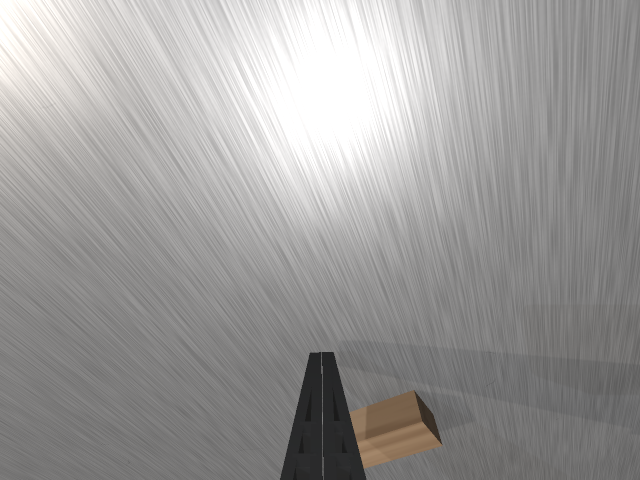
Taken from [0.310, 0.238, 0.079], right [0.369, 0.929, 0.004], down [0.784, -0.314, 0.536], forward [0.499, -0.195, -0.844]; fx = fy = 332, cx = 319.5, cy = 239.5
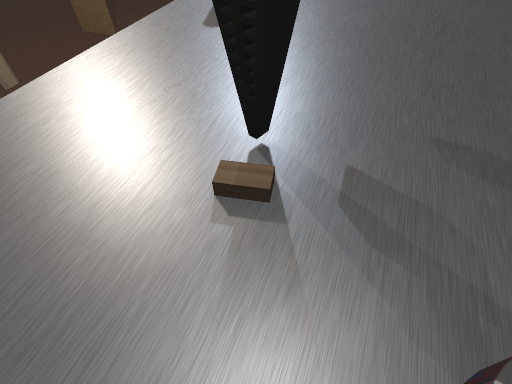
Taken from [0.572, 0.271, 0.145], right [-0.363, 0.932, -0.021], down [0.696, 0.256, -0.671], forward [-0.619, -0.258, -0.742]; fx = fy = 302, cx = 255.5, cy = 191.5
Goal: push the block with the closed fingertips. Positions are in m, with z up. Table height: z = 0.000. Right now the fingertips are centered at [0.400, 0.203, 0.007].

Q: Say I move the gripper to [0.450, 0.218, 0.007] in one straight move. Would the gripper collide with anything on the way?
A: Yes
